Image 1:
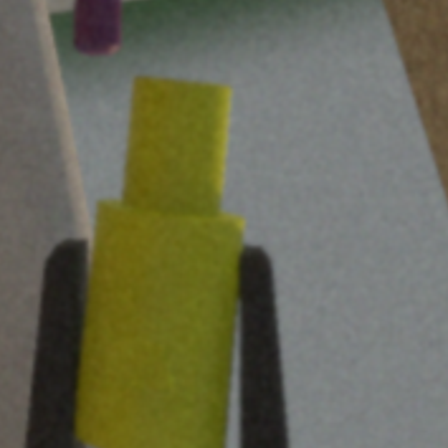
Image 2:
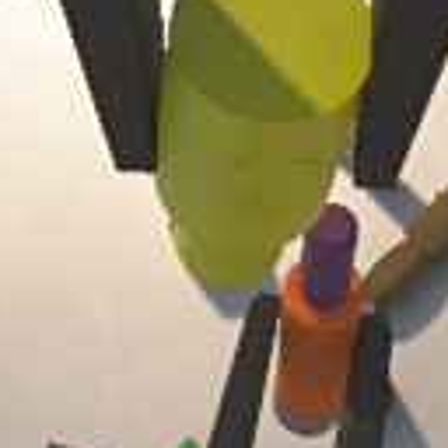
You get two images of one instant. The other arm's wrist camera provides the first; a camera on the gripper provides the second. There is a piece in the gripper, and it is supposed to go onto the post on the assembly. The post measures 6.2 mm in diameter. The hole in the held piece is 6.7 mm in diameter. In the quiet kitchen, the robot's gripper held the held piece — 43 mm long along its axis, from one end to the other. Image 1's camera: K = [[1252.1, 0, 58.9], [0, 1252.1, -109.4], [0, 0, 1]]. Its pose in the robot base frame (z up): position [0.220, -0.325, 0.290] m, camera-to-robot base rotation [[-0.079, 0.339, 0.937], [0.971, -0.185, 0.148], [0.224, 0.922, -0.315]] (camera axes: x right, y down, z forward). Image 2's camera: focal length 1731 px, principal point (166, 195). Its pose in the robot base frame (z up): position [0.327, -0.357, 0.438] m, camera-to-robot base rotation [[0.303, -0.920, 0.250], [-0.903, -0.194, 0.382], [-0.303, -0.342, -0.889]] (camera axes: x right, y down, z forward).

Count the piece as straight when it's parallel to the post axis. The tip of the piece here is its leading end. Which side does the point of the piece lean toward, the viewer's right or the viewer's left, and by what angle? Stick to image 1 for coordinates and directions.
The viewer's right, 5°
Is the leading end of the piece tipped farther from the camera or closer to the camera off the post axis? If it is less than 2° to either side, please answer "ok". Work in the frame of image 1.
Closer
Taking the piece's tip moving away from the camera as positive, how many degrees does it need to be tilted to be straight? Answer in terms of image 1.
5°
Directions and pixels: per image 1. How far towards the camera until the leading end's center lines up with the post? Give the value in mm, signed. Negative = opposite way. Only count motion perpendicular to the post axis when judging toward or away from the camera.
-4.6
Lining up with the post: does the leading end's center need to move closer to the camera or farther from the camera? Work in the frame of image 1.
Farther
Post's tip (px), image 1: (96, 53)
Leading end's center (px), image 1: (182, 80)
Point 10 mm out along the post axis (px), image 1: (94, 132)
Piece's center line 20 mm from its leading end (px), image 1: (167, 245)
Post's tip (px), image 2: (332, 225)
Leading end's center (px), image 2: (228, 237)
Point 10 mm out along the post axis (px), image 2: (336, 191)
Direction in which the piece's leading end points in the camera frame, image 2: [-0.06, 0.44, 0.89]
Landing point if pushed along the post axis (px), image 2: (228, 249)
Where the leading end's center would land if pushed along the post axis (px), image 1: (182, 51)
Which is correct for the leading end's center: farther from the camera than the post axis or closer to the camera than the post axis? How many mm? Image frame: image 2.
3.6 mm closer
